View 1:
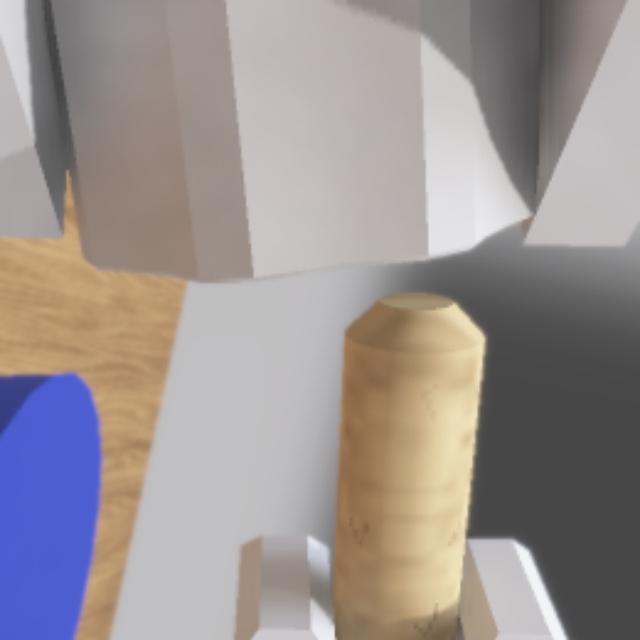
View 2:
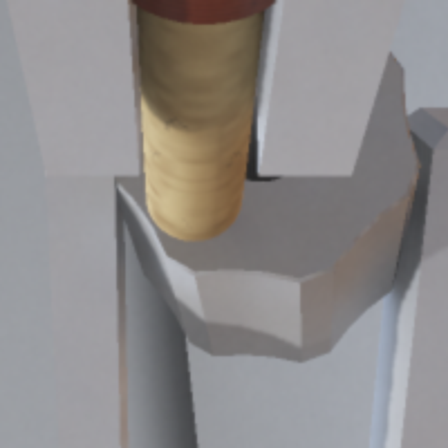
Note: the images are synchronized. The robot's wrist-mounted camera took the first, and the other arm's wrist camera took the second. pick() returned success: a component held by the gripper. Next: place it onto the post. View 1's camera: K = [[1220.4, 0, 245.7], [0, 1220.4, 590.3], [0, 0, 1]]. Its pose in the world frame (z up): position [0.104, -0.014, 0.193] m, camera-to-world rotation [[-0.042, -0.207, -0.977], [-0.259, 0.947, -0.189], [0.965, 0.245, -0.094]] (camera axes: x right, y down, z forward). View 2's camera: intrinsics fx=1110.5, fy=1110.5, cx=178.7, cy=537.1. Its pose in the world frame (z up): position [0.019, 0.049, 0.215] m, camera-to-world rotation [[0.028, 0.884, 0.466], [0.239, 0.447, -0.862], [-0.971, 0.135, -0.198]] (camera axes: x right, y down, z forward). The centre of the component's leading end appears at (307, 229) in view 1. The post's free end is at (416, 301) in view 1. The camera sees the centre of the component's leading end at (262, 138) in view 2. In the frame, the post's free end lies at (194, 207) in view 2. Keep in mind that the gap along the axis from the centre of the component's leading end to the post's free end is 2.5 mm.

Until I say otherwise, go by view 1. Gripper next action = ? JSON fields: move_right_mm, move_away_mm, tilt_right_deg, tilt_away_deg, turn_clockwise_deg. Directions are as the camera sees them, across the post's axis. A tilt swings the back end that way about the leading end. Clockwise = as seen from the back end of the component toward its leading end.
{"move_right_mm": 6.7, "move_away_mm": -7.5, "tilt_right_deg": 7, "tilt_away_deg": 0, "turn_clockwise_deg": 0}
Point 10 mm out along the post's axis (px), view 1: (429, 115)
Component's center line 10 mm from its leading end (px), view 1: (293, 56)
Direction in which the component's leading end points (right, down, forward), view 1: [0.11, 0.89, 0.44]
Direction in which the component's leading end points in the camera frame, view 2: [-0.11, -0.18, -0.98]
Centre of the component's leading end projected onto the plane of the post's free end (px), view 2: (264, 123)
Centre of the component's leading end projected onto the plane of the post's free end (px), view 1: (306, 270)
